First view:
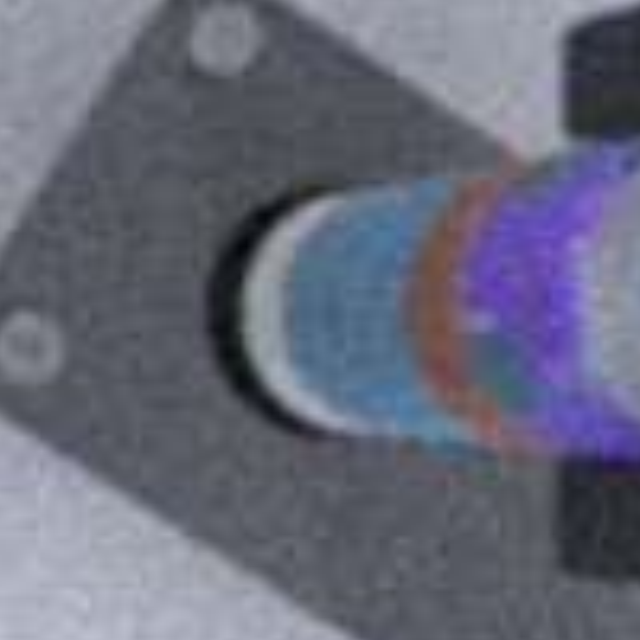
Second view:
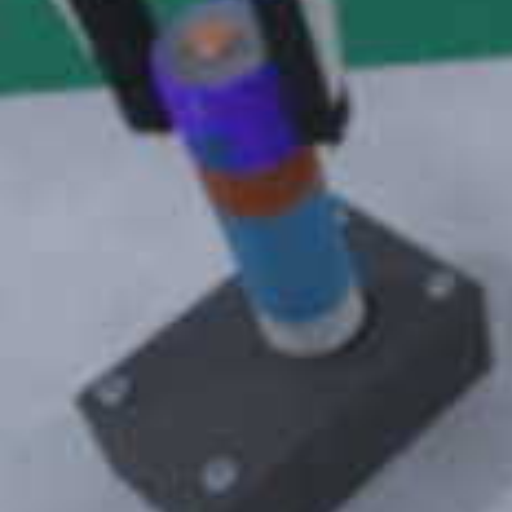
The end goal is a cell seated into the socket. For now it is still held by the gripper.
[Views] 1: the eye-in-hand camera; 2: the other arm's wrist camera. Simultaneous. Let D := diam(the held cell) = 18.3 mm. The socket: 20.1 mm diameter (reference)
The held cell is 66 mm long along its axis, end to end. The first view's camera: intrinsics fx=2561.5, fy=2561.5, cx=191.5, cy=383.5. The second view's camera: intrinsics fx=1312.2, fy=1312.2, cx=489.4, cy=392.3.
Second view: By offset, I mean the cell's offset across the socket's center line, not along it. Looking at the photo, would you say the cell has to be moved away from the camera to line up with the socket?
Yes
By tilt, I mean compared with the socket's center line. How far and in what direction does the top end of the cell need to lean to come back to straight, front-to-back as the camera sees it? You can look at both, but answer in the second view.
6° away from the camera
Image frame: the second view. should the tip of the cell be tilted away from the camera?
no
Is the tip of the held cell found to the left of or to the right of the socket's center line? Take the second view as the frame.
Left
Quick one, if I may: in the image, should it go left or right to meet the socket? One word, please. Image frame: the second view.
right
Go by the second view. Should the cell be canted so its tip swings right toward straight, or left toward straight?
Left
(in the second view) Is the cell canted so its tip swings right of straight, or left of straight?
Right
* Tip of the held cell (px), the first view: [356, 312]
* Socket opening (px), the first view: [329, 311]
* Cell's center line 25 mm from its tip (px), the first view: [465, 307]
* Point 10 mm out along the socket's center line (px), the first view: [353, 309]
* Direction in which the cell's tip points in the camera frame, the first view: [-0.24, -0.01, 0.97]
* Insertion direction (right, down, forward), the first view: [-0.13, -0.01, 0.99]
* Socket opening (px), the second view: [318, 315]
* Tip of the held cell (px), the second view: [313, 314]
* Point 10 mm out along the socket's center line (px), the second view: [308, 278]
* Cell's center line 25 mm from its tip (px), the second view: [281, 226]
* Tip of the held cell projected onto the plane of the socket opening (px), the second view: [315, 323]
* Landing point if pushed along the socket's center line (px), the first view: [351, 313]
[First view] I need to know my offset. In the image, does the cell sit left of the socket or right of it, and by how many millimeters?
Right of it, 1.8 mm
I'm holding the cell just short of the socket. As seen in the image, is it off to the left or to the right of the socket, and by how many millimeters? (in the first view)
To the right, 1.8 mm
